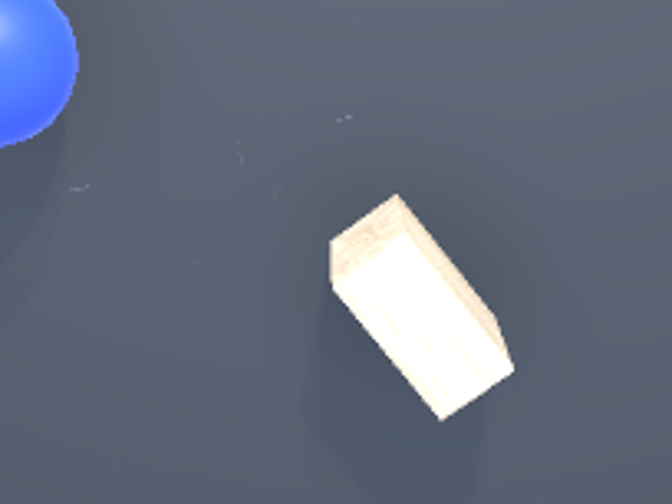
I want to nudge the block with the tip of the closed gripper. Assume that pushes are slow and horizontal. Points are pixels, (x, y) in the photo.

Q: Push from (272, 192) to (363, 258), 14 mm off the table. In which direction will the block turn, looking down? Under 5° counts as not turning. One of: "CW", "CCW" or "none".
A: none
